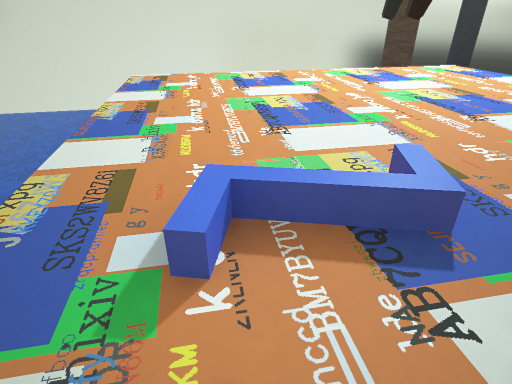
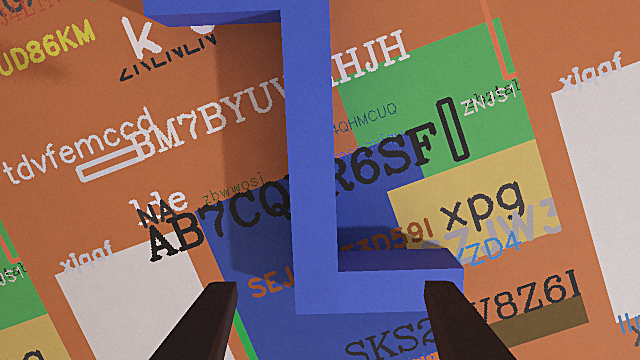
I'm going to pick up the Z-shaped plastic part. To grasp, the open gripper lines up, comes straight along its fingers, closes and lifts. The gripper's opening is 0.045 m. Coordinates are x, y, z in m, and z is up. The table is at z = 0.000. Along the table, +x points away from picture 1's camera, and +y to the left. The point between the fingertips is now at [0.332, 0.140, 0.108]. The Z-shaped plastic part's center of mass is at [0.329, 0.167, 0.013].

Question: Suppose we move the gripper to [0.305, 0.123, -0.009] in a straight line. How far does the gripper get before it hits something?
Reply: About 0.096 m
